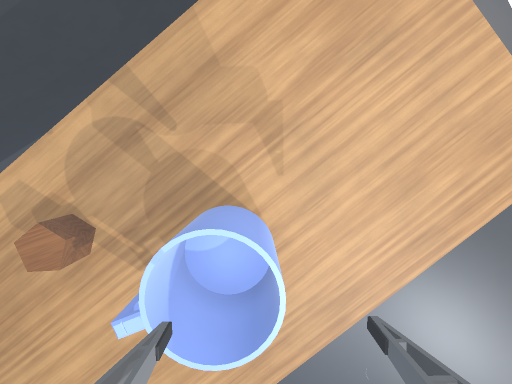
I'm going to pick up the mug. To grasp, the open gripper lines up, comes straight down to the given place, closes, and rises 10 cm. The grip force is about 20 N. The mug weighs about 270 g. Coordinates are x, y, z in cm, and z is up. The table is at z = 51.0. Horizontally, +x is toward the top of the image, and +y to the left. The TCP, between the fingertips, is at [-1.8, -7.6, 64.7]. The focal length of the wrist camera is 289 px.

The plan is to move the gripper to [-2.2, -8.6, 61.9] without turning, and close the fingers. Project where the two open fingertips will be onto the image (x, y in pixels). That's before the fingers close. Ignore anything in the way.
[203, 305] and [364, 301]

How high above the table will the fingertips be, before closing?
10.9 cm

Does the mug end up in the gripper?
No.
